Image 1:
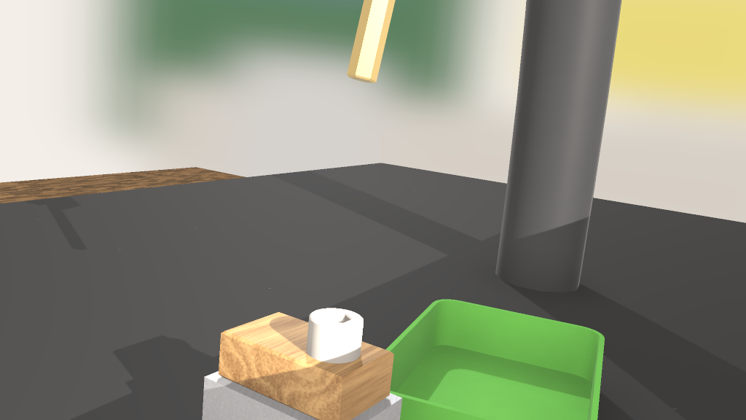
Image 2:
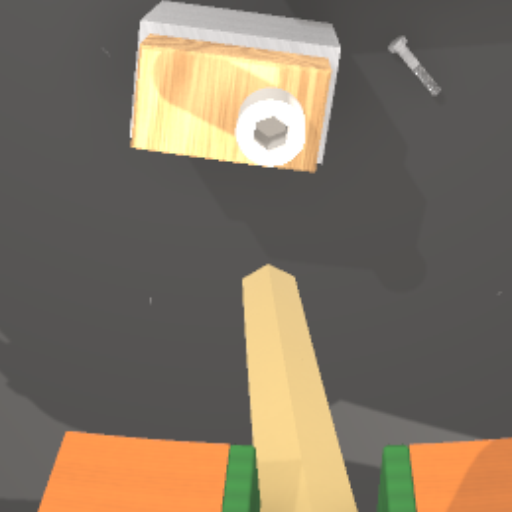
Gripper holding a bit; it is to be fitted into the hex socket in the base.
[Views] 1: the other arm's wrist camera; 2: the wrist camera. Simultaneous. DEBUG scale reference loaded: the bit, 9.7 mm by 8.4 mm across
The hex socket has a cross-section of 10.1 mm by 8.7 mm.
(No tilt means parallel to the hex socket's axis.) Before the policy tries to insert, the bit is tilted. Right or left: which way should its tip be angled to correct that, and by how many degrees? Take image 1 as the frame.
Right, 8 degrees

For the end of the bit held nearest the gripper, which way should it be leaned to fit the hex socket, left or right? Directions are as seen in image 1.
left

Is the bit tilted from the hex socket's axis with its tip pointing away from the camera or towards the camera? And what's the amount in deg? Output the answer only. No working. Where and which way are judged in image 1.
towards, 6°

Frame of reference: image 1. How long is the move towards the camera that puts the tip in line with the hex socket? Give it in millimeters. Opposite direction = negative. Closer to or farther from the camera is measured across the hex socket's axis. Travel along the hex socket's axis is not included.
0

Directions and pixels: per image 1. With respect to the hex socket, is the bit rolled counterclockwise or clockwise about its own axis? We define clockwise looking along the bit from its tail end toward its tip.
counterclockwise
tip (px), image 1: [361, 79]
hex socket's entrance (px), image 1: [336, 317]
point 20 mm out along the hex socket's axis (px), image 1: [341, 260]
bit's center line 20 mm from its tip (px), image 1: [375, 17]
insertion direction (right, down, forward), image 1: [-0.10, 0.98, 0.19]
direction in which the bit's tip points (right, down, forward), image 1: [-0.23, 0.97, 0.07]
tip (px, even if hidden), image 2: [268, 290]
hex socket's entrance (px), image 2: [270, 133]
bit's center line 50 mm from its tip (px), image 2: [298, 474]
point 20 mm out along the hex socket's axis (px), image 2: [269, 160]
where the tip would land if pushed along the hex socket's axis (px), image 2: [273, 132]
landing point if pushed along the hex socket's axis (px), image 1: [339, 317]
